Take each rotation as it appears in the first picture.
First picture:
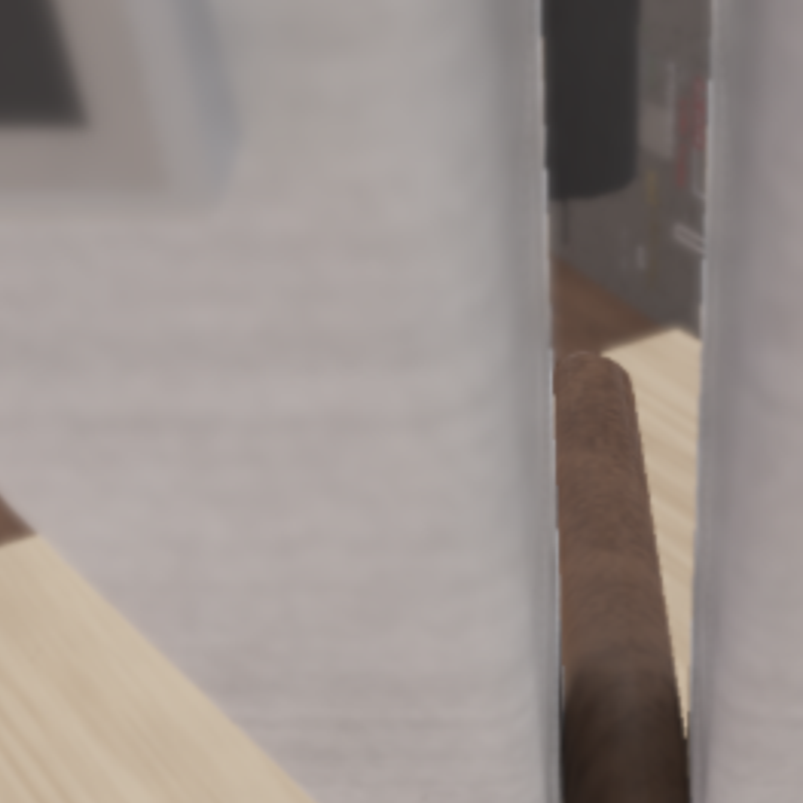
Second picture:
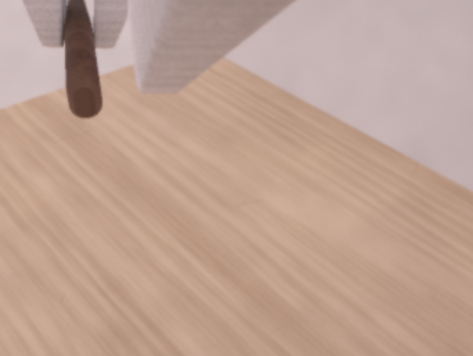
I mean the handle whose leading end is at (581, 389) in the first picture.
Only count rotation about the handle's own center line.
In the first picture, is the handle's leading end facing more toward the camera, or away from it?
Away

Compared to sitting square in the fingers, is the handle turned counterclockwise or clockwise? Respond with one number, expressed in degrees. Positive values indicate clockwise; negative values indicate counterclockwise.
9
